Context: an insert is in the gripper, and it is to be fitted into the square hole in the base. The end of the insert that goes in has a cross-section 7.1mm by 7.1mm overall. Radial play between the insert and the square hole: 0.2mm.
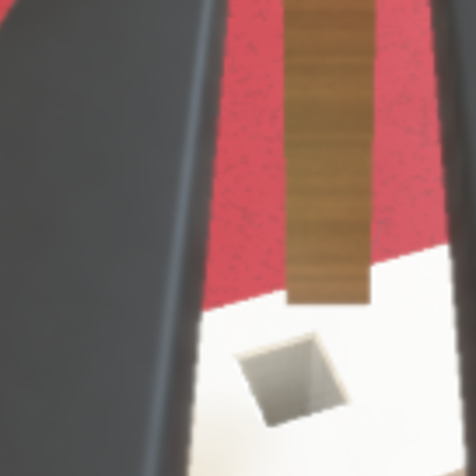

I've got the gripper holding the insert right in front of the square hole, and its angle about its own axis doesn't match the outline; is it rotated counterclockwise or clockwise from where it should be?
It's rotated 24° clockwise from where it should be.
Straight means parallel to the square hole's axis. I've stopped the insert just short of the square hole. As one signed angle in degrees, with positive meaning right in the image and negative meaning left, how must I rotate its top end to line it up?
6°
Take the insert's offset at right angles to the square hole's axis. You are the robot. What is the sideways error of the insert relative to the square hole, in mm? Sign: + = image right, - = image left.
+1.8 mm
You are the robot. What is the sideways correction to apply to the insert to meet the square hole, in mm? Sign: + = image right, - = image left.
-1.8 mm
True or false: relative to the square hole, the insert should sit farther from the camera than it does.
False
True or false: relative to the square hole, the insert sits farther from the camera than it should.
True
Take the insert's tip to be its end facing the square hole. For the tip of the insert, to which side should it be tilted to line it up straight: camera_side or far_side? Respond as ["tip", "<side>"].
["tip", "far_side"]
